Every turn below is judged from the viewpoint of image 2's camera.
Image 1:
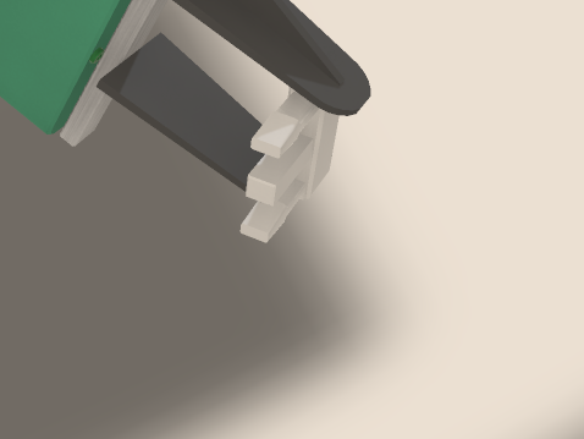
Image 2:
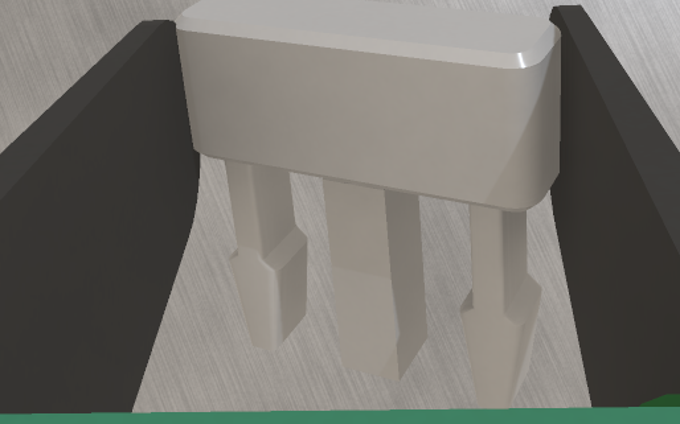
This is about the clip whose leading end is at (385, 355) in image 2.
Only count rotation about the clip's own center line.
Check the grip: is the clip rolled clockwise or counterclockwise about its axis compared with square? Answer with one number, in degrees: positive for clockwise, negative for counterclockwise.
23
